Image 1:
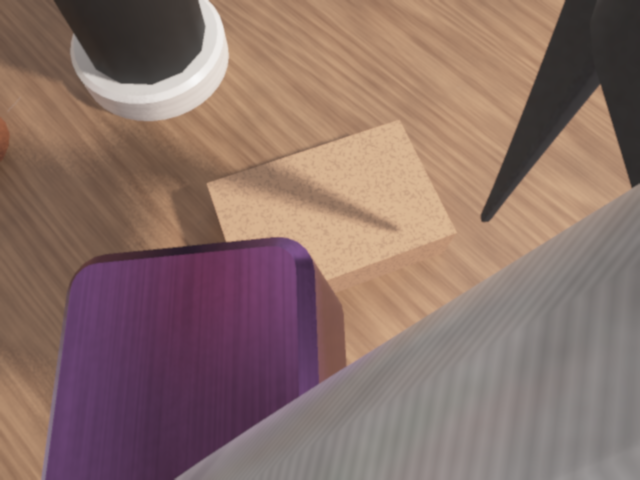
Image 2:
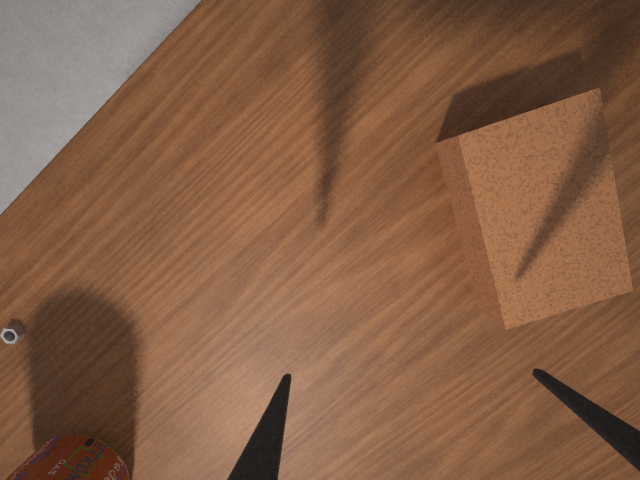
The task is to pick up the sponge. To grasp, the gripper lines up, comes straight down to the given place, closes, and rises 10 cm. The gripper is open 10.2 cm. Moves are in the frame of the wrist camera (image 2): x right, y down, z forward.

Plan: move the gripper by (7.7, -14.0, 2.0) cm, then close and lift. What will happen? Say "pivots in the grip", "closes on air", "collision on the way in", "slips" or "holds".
closes on air

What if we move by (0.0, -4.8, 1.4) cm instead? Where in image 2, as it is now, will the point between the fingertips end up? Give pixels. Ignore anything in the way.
(403, 258)

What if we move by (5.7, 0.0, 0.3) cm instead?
(542, 372)

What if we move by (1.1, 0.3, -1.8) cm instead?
(455, 405)
